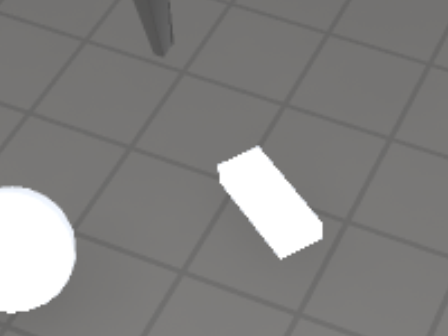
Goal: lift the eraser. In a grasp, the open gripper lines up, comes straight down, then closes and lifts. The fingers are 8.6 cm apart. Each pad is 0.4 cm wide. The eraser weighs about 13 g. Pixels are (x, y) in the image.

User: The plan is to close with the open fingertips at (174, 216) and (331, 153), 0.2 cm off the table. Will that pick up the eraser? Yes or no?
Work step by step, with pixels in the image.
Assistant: Way in: clear.
The fingers overlap it by 1.0 cm from their tips.
Width at the pads: 2.2 cm
Once gripped, the pads press on it head-on.
Weight: about 13 g
Center of mass: (269, 201), 1.6 cm horizontally from the middle of where it's gripped
The pads can hold that.
Answer: Yes
